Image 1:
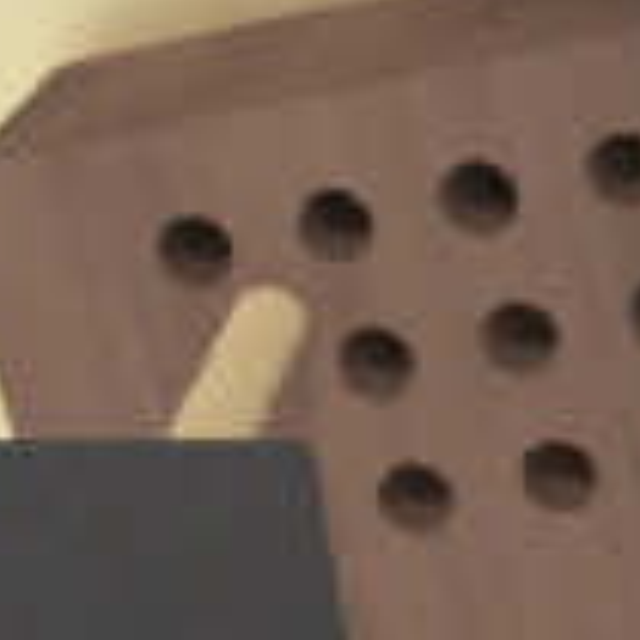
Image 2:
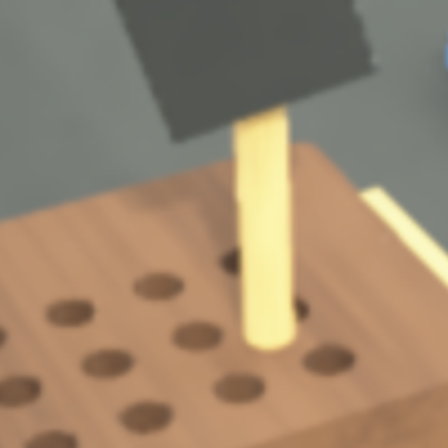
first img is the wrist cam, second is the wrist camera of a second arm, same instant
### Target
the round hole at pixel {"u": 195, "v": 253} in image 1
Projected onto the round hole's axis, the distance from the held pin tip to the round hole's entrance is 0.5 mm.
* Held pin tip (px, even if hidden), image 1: [271, 316]
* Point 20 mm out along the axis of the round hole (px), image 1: [105, 385]
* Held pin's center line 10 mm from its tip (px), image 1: [231, 396]
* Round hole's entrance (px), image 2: [328, 358]
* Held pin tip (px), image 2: [269, 339]
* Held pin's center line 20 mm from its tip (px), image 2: [261, 148]
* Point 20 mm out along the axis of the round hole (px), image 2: [324, 177]
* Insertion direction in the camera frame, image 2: [0.02, 0.75, 0.66]
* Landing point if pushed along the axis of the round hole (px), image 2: [269, 343]
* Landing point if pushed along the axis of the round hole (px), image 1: [273, 313]
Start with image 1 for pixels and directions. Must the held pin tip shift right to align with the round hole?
No
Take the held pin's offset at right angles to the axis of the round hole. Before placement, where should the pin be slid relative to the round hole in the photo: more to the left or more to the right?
It should be slid more to the left.
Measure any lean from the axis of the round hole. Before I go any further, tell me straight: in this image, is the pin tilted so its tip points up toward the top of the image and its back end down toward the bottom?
Yes
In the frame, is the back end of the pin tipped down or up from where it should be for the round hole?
down
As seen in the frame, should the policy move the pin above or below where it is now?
Above
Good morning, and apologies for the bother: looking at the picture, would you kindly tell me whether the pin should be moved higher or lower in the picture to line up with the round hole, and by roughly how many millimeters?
Higher, by 3.5 mm
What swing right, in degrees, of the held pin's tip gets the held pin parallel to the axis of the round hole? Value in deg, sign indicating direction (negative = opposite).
0
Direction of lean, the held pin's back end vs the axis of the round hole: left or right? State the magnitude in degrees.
0 deg
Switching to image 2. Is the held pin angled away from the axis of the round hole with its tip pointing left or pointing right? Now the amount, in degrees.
0 deg
